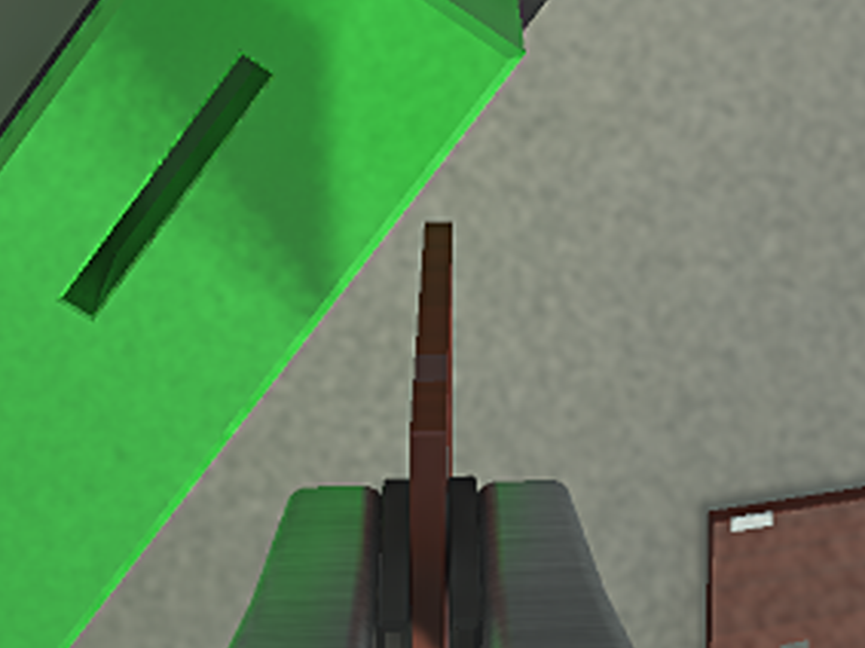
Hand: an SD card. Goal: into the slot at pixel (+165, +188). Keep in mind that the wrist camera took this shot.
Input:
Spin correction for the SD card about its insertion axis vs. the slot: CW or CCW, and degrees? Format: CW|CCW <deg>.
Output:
CW 36
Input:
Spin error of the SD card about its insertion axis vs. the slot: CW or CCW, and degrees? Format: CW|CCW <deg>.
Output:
CCW 36
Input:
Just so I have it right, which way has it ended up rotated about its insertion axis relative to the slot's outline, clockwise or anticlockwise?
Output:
Anticlockwise
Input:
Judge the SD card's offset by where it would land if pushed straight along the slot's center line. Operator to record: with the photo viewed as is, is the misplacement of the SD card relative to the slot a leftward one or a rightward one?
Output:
Rightward
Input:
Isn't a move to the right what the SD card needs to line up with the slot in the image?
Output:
No
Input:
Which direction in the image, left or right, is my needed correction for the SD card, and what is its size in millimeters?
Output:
Left, 22.5 mm
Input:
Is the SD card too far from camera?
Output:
Yes
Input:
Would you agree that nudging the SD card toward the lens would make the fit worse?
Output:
No
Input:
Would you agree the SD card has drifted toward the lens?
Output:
No
